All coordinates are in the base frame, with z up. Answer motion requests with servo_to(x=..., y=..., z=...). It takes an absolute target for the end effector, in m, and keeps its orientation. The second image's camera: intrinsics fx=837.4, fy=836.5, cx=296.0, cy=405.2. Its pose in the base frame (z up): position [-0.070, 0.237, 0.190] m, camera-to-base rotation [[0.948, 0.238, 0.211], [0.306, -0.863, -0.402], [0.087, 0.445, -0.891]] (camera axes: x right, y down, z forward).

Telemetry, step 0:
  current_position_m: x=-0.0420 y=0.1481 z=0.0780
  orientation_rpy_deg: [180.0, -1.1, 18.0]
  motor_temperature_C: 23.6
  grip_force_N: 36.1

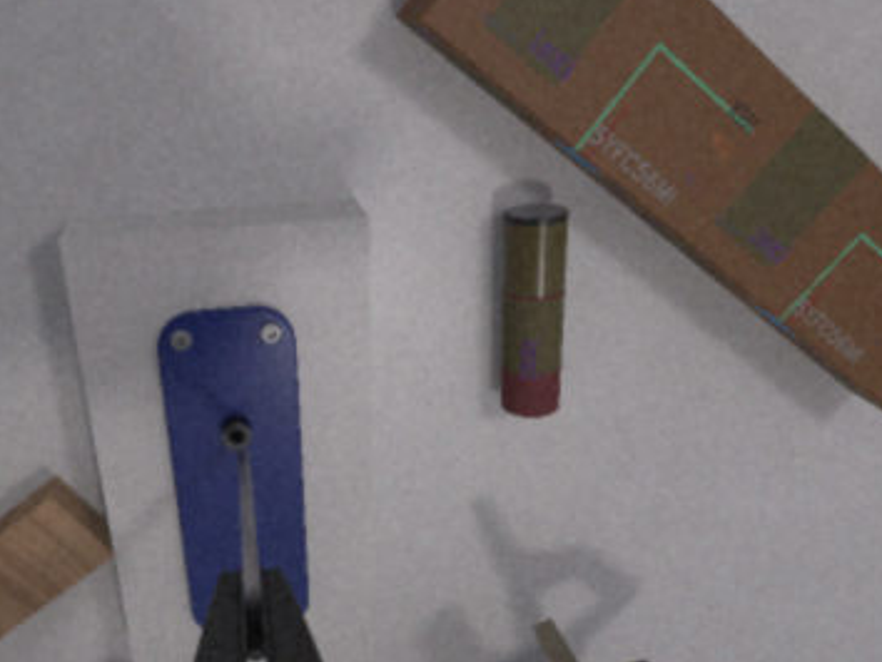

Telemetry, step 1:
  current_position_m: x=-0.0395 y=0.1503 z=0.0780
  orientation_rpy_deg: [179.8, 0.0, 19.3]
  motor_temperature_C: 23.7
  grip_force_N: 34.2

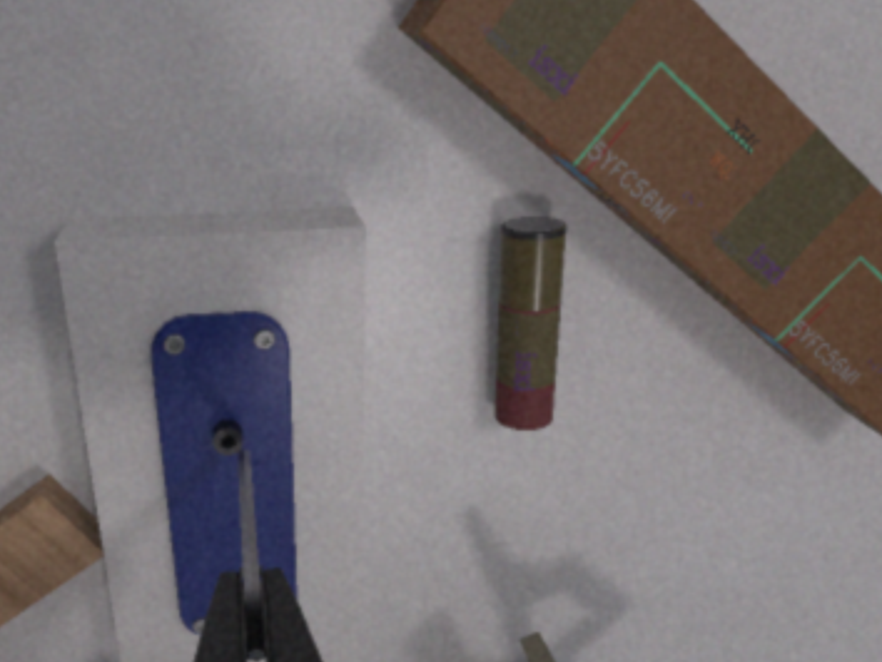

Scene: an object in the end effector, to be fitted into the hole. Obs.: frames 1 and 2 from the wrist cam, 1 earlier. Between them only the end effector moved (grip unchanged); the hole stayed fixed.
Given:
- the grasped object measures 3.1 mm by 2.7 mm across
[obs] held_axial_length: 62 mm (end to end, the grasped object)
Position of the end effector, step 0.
x=-0.0420 y=0.1481 z=0.0780
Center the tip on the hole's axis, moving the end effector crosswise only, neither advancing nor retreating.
servo_to(x=-0.0428, y=0.1499, z=0.0780)
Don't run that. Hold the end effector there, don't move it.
servo_to(x=-0.0395, y=0.1503, z=0.0780)
